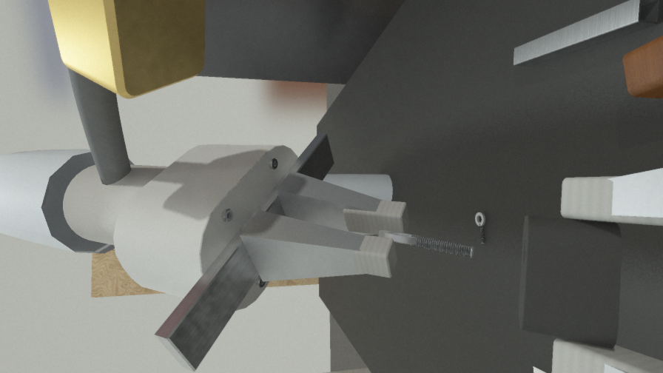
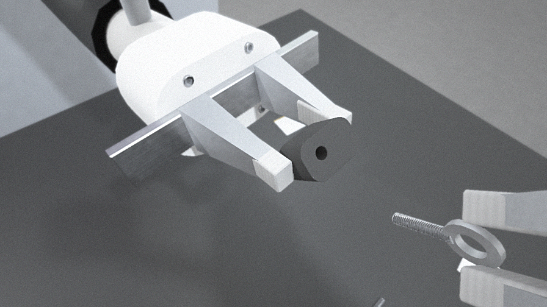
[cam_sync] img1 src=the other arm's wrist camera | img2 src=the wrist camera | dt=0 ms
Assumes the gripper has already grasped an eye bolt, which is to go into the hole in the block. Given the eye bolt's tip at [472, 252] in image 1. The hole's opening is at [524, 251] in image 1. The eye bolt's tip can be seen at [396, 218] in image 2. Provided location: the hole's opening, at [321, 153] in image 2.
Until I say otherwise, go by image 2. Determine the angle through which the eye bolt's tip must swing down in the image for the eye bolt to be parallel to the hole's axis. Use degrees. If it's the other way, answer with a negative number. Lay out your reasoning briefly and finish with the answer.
Tip at [396, 218]
30 mm back along its center line: [493, 250]
If it were straight, that would be at [494, 236]
The difference has a component of 13.7 px down in the image
At about 4.1 px/mm, that's 13.7 / 4.1 = 3.3 mm
Its tail end leans asin(3.3 / 30) = 6° that way, so its tip points up in the image
So: 6
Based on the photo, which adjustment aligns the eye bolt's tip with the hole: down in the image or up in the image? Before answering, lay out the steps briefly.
Tip at [396, 218], hole at [321, 153]
Gap along the axis ≈ 12.7 mm
Pushed straight in, it lands at [368, 213]
Its miss has a component of 56.0 px down in the image
Scale that way ≈ 2.75 px/mm
Offset = 56.0 / 2.75 = 20.4 mm
So: up
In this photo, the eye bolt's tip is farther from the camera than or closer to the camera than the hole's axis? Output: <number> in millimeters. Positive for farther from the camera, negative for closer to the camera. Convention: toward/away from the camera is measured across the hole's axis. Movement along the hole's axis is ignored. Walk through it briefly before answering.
Image 2: tip at [396, 218], hole at [321, 153]
Image 1: tip at [472, 252], hole at [524, 251]
Let g be the gap along the axis, d the offset away from image 2's camera, and s the offset downward in image 2
s ≈ 20.4 mm
In image 2 it looks 23.1 mm out along the axis: 0.58 g + 0.8 d - 0.14 s = 23.1
In image 1 it looks 14.5 mm out along the axis: 1.0 g + 0.04 d + 0.04 s = 14.5
Solving: g = 12.8 mm, d = 23.2 mm
So: 23.2
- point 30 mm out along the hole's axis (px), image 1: [396, 235]
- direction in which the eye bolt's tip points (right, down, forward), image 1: [0.85, 0.12, -0.51]
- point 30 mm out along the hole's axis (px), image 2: [389, 148]
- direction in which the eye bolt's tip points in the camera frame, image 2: [-0.43, -0.07, 0.90]
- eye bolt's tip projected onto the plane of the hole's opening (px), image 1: [517, 257]
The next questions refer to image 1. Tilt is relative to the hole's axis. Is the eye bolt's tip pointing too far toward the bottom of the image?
Yes
